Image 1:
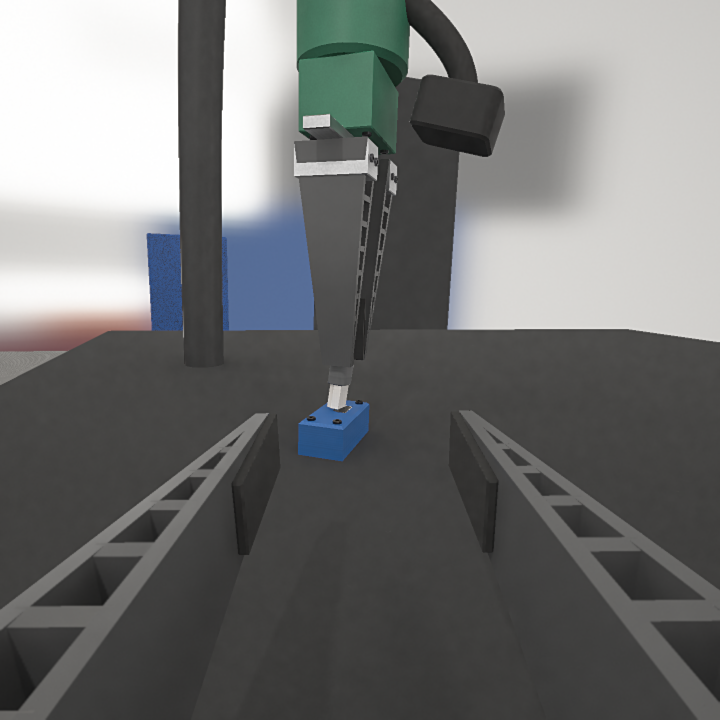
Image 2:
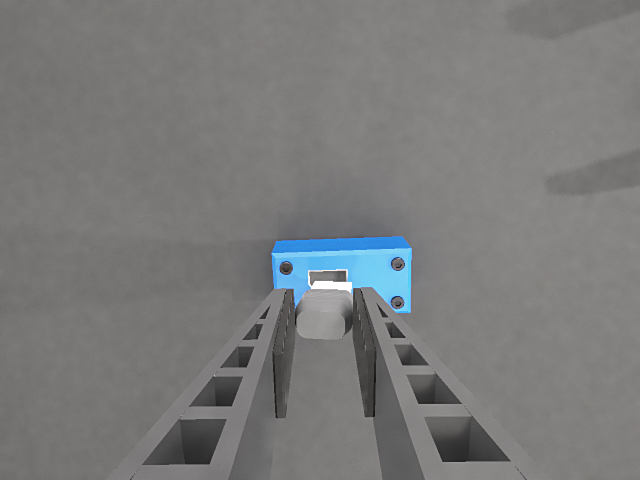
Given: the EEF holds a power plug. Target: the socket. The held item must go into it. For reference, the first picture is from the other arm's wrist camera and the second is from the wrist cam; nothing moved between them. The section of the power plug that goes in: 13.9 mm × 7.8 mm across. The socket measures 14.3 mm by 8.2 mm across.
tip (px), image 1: x=335, y=406
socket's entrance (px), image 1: x=342, y=408
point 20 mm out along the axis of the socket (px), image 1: x=343, y=377
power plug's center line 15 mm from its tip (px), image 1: x=339, y=383
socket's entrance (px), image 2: x=328, y=281
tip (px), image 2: x=333, y=291
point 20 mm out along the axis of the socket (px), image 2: x=328, y=301
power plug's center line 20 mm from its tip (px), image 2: x=326, y=308
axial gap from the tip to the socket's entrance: 1 mm
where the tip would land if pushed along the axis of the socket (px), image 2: x=333, y=290
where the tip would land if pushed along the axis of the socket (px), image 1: x=335, y=409
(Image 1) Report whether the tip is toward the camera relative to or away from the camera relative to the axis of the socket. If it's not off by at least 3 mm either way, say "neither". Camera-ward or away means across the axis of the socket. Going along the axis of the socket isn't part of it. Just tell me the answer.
neither
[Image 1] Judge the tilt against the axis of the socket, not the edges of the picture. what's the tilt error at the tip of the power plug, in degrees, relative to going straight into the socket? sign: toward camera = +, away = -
+6°
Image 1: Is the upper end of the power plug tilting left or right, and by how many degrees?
Right, 7 degrees
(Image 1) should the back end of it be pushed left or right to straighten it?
left
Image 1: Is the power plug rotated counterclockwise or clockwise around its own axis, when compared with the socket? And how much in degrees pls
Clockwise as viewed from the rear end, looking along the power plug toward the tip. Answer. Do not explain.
clockwise, 1 deg
